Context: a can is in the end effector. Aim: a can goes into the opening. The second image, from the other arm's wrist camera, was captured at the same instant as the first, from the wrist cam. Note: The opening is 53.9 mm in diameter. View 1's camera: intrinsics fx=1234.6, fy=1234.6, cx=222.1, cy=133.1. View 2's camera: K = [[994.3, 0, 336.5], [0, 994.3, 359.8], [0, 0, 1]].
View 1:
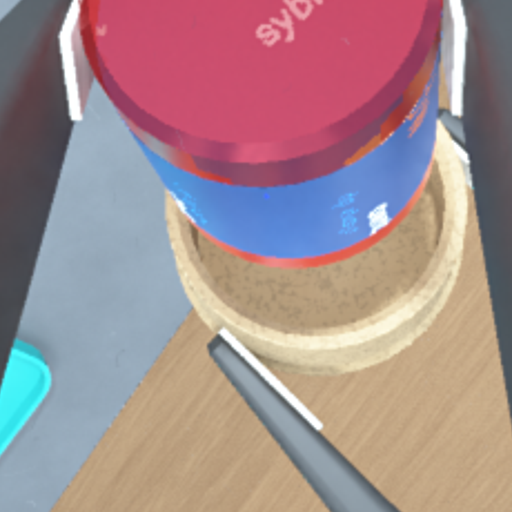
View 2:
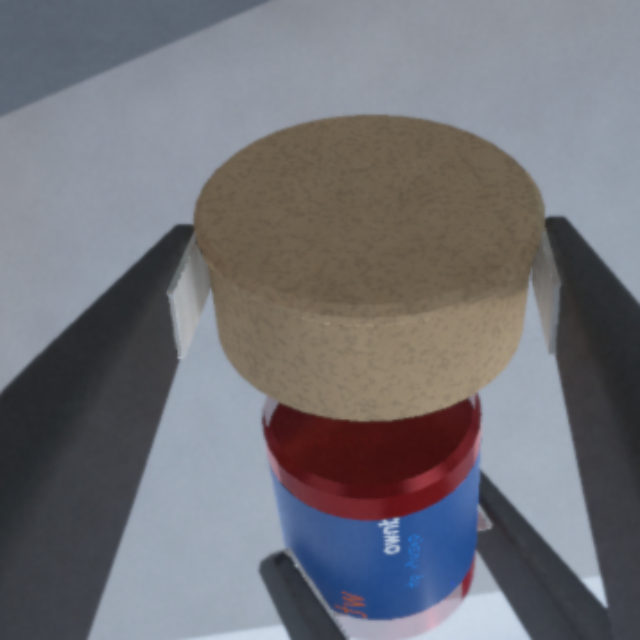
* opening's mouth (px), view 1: (314, 197)
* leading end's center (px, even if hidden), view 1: (297, 136)
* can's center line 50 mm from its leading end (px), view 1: (267, 25)
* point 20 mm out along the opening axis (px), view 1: (312, 168)
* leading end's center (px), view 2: (370, 404)
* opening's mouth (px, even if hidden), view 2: (369, 312)
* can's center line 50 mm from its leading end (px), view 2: (379, 531)
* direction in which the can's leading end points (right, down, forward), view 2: [-0.07, -0.71, -0.71]
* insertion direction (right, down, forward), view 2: [-0.03, -0.73, -0.68]
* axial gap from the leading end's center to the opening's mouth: 31.0 mm
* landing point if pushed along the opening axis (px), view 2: (369, 300)
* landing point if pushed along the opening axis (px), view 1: (301, 185)
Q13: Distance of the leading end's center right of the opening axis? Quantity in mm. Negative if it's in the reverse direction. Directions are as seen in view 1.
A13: -2.5
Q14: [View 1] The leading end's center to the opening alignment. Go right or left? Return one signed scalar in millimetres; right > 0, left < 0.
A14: 2.5
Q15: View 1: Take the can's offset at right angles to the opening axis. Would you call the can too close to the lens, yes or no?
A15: No
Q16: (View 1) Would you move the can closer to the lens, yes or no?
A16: Yes
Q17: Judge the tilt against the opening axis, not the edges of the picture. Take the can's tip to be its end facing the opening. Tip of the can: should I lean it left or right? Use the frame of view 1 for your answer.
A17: Left.
